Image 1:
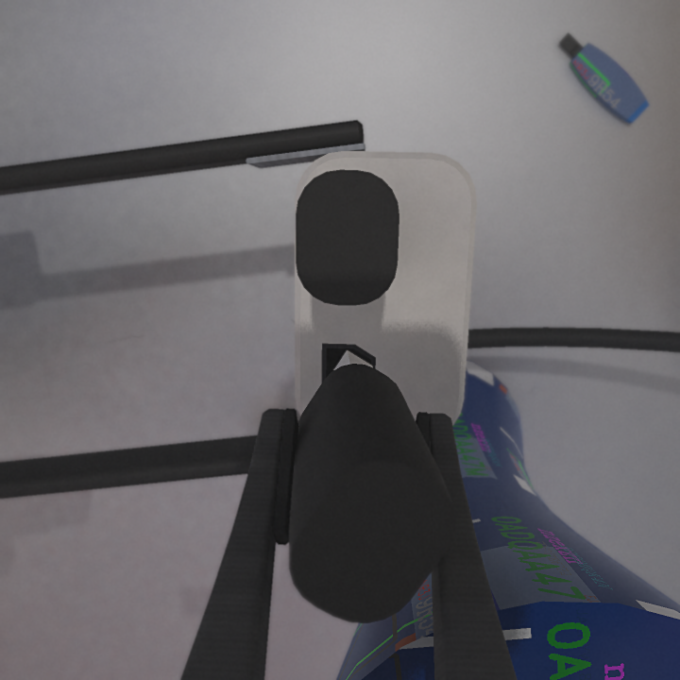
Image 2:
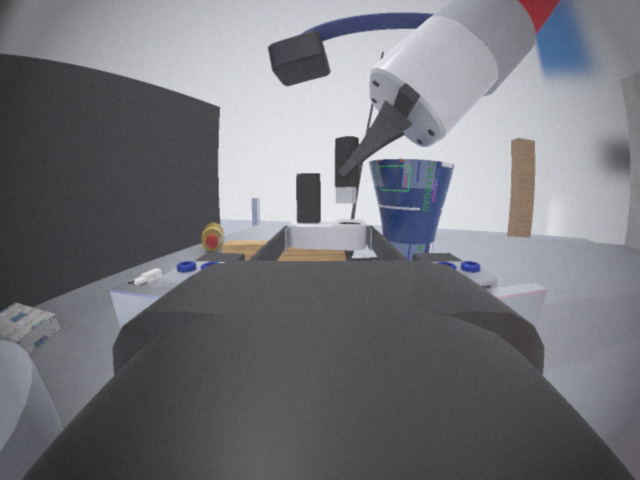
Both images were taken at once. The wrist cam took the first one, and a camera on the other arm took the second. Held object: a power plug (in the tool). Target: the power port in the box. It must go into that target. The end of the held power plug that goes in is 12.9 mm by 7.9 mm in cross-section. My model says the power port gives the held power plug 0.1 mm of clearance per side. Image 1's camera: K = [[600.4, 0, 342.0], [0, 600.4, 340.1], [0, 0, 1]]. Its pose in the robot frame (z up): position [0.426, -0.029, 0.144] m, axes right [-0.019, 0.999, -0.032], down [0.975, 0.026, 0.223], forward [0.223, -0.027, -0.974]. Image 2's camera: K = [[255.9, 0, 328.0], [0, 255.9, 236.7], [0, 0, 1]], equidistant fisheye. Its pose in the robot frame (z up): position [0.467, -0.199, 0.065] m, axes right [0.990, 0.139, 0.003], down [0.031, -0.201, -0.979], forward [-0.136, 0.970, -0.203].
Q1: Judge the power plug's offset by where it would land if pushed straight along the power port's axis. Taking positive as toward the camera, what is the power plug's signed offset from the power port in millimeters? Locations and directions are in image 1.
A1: +1.9 mm
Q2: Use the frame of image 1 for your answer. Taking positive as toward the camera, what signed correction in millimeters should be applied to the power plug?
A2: -1.9 mm
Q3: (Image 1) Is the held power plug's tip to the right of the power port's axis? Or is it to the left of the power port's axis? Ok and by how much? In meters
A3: left, 0.0003 m
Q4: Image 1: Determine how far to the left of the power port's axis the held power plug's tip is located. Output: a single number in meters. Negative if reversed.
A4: +0.0003
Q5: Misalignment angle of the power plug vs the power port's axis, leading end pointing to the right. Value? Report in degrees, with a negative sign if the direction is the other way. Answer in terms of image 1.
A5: -5
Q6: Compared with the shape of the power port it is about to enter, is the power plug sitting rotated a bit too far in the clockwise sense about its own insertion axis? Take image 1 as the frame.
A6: Yes
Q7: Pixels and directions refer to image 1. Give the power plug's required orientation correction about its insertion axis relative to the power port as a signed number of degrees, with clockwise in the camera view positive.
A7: -32°
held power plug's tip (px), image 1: (345, 395)
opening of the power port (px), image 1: (348, 383)
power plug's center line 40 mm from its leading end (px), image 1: (368, 522)
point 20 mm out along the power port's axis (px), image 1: (345, 422)
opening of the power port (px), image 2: (349, 223)
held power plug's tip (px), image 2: (347, 203)
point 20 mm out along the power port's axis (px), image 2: (350, 193)
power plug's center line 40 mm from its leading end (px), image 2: (346, 144)
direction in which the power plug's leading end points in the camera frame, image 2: [0.00, 0.99, 0.12]
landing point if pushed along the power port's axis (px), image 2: (346, 223)
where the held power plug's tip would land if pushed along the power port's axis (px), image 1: (347, 373)
